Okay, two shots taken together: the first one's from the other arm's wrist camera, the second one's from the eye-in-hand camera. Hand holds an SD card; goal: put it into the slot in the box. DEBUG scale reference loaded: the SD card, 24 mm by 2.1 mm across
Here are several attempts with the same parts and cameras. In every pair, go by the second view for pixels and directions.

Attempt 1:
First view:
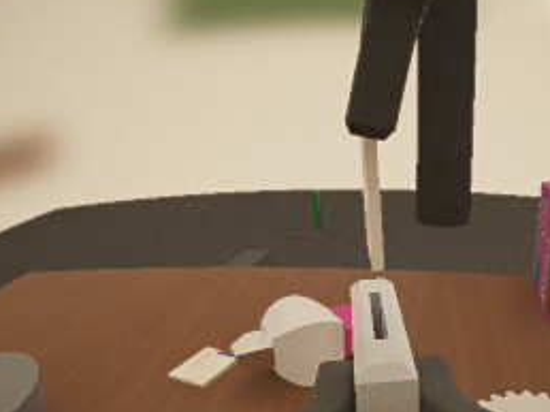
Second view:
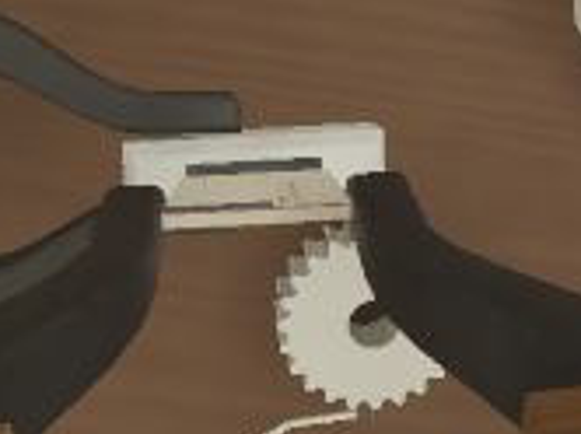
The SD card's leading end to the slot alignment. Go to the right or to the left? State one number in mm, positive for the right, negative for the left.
0.0

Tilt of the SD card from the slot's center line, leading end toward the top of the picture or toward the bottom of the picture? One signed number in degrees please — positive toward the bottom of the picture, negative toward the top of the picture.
0

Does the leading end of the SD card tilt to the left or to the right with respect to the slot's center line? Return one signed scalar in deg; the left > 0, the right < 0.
0

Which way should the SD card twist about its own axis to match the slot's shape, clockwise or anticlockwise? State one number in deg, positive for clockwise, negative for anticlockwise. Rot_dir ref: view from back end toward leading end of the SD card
0
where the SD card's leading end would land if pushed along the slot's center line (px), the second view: (253, 168)
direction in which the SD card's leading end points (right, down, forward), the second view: [-0.02, -0.12, 0.99]

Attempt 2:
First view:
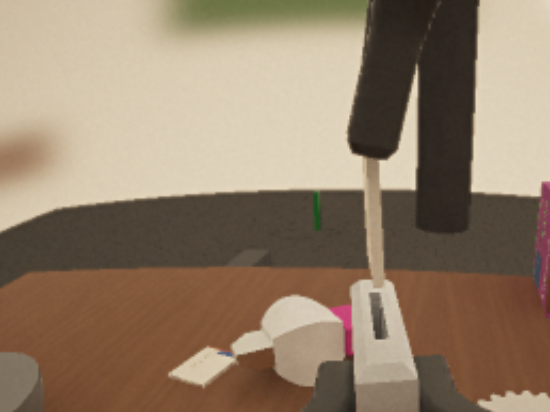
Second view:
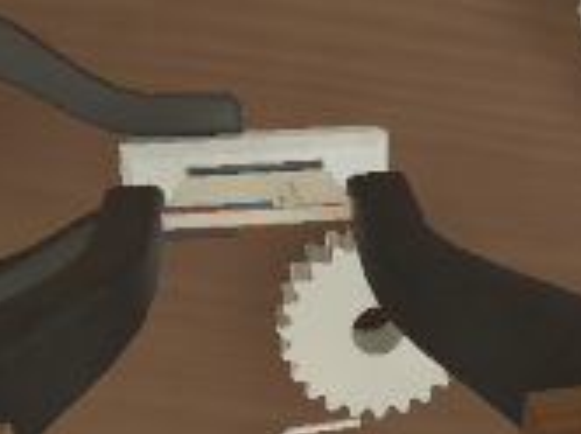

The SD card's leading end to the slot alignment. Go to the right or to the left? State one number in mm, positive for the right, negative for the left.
0.0

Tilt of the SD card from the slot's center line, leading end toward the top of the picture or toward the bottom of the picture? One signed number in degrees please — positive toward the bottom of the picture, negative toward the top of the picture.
0

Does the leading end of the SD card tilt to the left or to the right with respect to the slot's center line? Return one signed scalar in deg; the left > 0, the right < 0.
0

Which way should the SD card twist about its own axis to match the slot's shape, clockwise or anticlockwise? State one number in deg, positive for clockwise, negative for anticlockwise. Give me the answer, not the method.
0
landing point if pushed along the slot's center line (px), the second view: (254, 171)
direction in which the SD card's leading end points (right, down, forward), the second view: [-0.02, -0.12, 0.99]

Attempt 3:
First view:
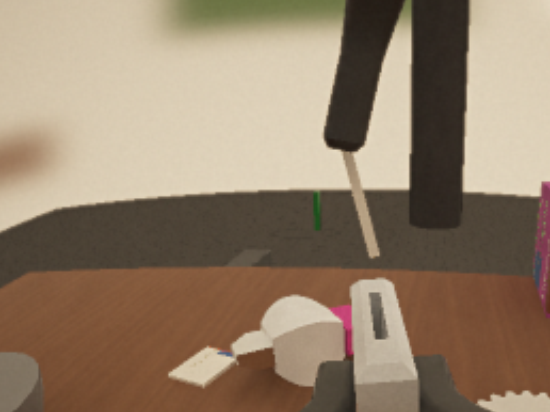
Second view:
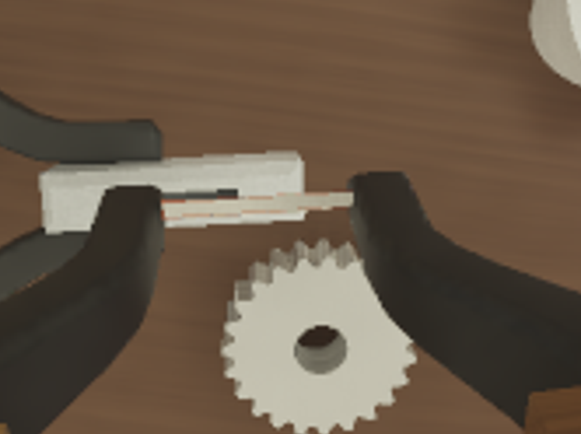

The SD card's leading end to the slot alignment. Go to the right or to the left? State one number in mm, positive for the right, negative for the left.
-13.6

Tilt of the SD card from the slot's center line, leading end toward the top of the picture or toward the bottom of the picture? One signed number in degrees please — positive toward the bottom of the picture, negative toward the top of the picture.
11

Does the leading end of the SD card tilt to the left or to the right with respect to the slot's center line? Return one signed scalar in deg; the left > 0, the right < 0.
3

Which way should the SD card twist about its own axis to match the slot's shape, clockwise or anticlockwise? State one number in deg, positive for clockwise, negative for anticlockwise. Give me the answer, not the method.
0
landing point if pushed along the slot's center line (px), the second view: (245, 197)
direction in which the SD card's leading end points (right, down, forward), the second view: [-0.08, 0.07, 0.99]

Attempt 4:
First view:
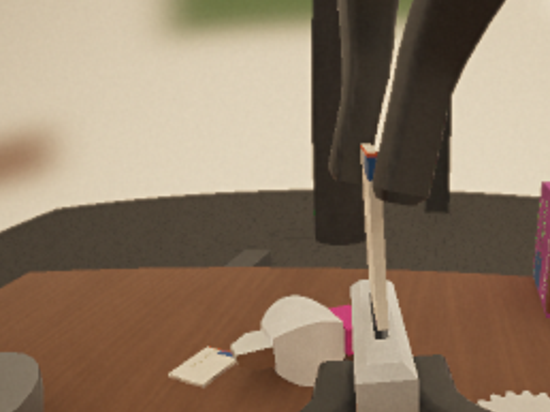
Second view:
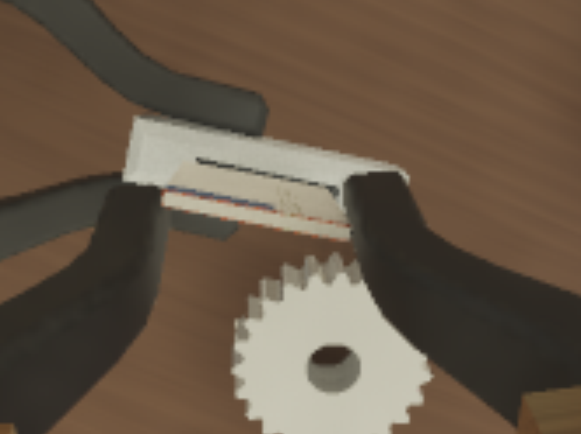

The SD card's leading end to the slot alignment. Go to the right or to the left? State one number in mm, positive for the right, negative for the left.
2.1

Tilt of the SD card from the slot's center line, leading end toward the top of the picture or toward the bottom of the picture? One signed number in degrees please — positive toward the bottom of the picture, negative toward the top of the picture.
0

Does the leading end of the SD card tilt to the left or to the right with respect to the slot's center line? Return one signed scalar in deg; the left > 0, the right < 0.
0

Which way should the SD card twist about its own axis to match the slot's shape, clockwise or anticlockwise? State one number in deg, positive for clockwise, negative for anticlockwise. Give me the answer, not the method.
1
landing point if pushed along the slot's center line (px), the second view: (254, 178)
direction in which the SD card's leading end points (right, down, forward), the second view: [-0.02, -0.11, 0.99]
